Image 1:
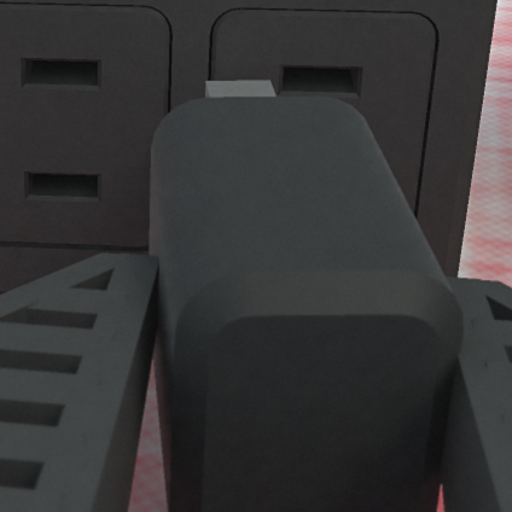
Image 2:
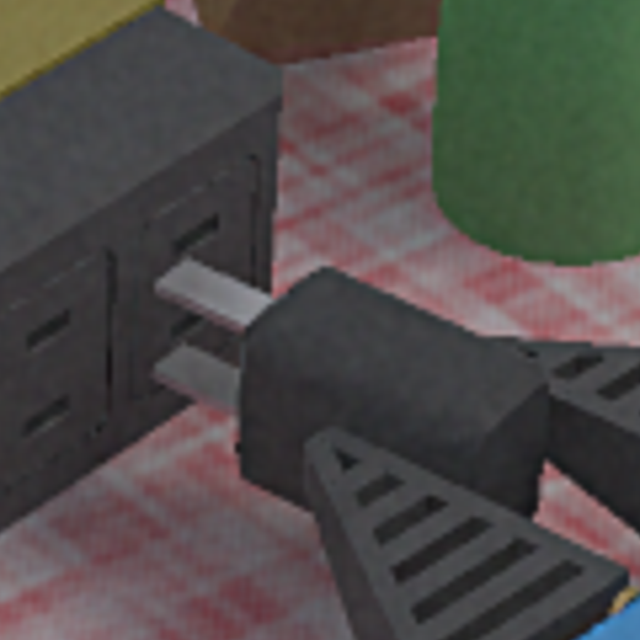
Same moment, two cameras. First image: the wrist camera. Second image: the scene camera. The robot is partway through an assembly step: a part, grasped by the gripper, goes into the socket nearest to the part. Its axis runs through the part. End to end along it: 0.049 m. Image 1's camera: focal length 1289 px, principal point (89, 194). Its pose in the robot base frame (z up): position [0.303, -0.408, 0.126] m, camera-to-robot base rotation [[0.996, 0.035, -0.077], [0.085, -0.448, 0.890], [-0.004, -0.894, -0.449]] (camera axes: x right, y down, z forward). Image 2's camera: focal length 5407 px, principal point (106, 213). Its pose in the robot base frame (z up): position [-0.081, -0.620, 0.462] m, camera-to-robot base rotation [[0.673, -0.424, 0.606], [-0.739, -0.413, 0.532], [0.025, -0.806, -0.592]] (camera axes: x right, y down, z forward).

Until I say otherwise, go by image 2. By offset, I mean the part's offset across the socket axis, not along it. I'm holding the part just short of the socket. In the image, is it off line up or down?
down
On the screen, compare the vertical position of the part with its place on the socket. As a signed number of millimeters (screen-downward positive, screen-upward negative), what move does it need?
-5.6 mm
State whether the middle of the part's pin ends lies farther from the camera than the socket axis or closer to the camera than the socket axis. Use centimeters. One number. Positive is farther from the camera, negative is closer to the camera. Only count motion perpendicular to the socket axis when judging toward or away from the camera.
-0.61
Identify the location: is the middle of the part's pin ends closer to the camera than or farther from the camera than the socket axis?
Closer
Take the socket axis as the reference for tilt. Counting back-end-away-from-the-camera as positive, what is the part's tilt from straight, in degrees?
4 degrees
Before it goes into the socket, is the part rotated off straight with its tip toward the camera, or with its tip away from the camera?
It's rotated with its tip toward the camera.
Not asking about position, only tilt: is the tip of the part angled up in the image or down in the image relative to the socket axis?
Down
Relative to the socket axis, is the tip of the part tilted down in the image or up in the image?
Down
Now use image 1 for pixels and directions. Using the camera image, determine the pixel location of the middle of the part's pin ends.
(234, 145)
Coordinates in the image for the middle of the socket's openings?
(315, 139)
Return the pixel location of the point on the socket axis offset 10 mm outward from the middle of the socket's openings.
(322, 183)
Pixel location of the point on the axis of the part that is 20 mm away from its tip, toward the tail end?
(259, 241)
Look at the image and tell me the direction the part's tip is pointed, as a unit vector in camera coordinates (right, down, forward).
[-0.01, -0.45, 0.89]
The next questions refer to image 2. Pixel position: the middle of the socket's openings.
(195, 279)
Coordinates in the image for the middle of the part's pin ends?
(166, 317)
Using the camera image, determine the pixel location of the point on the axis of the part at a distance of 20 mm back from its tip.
(304, 382)
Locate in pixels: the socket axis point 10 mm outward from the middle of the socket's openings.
(258, 314)
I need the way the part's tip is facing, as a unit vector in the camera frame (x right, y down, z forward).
[-0.80, -0.37, 0.47]
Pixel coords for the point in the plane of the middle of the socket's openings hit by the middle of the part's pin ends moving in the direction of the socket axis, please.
(149, 307)
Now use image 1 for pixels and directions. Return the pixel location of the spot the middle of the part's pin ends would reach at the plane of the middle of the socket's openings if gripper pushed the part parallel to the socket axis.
(233, 134)
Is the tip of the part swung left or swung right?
It's swung left.
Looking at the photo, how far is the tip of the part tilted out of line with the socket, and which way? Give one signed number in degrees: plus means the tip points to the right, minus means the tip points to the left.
-5°
